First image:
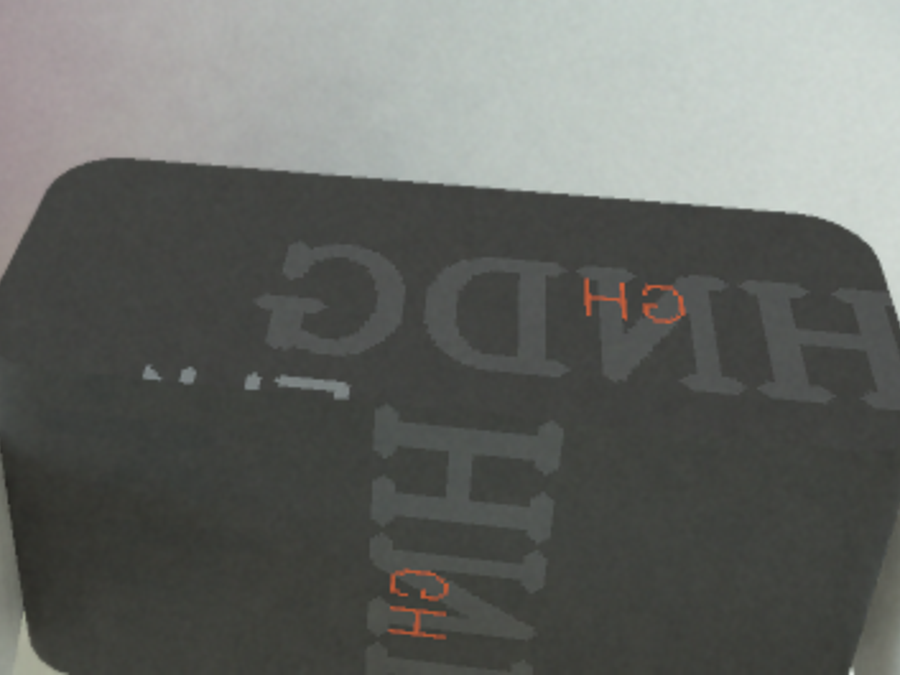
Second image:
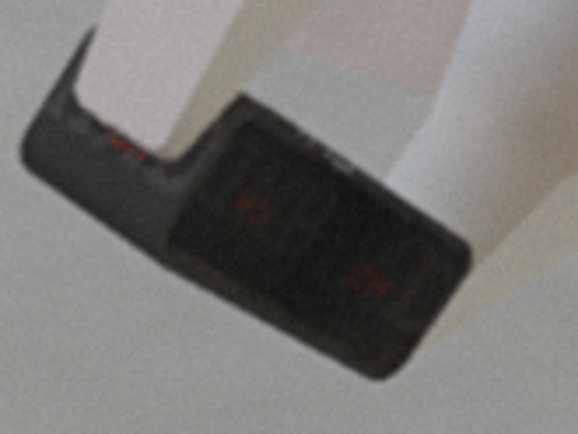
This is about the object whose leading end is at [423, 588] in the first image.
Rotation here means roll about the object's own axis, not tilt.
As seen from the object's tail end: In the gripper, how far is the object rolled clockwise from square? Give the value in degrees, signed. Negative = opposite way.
8
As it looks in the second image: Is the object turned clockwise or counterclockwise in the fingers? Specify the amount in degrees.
8° counterclockwise
